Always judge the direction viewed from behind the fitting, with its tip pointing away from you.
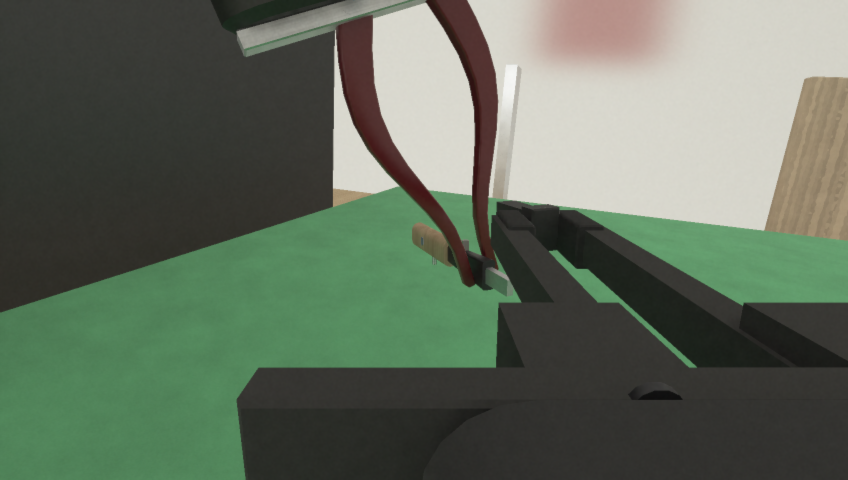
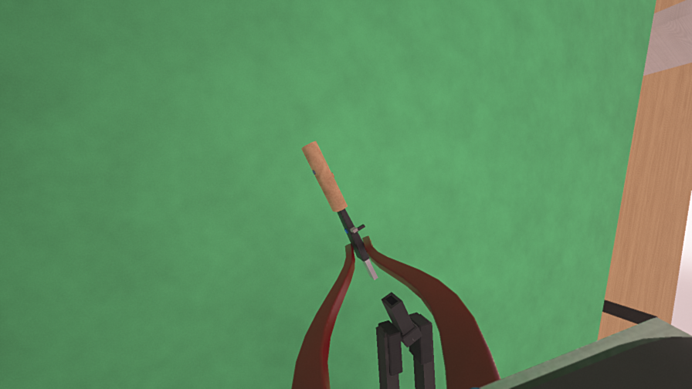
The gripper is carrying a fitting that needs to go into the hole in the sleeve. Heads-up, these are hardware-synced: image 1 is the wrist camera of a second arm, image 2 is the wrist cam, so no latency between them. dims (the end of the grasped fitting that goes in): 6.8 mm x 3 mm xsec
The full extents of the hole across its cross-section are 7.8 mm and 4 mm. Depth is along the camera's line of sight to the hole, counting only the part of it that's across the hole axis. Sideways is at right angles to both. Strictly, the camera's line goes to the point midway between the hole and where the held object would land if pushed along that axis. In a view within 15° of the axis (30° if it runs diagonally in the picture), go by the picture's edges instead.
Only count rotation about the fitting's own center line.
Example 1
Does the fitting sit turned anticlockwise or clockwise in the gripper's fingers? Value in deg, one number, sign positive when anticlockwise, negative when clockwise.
20
